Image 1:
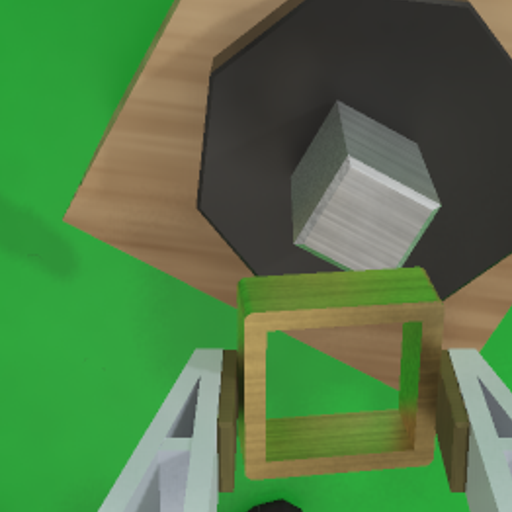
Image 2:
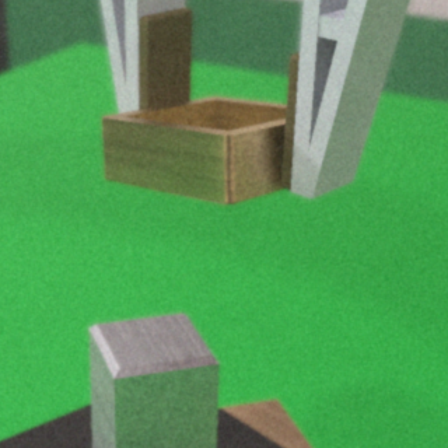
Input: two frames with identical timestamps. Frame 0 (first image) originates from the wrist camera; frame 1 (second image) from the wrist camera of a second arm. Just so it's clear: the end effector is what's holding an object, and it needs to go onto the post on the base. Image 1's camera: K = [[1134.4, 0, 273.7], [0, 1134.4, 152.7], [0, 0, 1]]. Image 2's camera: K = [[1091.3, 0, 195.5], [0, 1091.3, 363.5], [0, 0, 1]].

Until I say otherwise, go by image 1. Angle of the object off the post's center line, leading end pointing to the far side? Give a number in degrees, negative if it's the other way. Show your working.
Leading end at [330, 353]
10 mm back along its center line: [342, 390]
If it were straight, that would be at [333, 386]
The difference has a component of 6.1 px to the far side
At about 6.05 px/mm, that's 6.1 / 6.05 = 1.0 mm
Its rear end leans asin(1.0 / 10) = 6° that way, so its leading end points to the near side
Answer: -6
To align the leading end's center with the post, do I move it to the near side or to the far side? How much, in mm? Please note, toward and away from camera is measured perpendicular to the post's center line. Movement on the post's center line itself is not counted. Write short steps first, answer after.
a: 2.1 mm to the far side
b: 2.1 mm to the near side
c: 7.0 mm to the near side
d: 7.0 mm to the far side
Image 1: leading end at [330, 353], post at [367, 227]
Image 2: leading end at [222, 177], post at [152, 339]
Let g be the gap along the axis, d the offset away from image 1's camera, and s the offset to the right in image 1
s ≈ -9.3 mm
In image 1 it looks 17.8 mm out along the axis: 0.38 g + 0.92 d + 0.06 s = 17.8
In image 2 it looks 27.4 mm out along the axis: 0.87 g + 0.4 d + 0.28 s = 27.4
Solving: g = 31.2 mm, d = 7.0 mm
Answer: c
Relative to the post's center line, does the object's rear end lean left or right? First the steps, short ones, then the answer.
Leading end at [330, 353]
10 mm back along its center line: [342, 390]
If it were straight, that would be at [333, 386]
The difference has a component of 7.9 px right
At about 6.84 px/mm, that's 7.9 / 6.84 = 1.2 mm
Its rear end leans asin(1.2 / 10) = 7° that way, so its leading end points left
Answer: Right
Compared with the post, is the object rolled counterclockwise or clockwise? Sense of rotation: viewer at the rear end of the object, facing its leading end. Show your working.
Across its leading end, its midline runs from [237, 359] to [421, 347]
Matched to the post, that would run from [249, 319] to [407, 386]
So it's rolled about 29° counterclockwise
Answer: Counterclockwise
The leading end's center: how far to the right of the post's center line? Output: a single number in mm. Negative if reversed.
-9.3
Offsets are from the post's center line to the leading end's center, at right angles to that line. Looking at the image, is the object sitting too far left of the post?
Yes
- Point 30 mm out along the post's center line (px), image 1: [383, 300]
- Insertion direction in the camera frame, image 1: [0.00, -0.31, 0.95]
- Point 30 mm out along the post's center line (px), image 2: [153, 183]
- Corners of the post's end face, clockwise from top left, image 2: [96, 324], [182, 312], [211, 355], [119, 368]
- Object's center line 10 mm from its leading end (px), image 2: [221, 117]
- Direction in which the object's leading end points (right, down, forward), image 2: [0.02, 0.93, 0.37]
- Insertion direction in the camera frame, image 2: [-0.02, 0.86, 0.51]
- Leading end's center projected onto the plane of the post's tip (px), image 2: [215, 338]
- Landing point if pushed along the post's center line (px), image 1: [321, 270]
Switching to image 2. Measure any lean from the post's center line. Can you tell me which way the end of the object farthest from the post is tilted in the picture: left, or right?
Left
